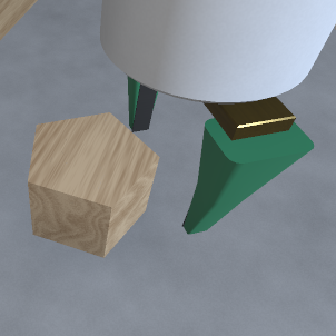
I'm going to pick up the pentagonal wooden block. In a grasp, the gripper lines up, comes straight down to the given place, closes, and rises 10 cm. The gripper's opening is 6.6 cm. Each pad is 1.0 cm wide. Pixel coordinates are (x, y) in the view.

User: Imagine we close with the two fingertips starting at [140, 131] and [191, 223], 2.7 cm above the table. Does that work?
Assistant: No.
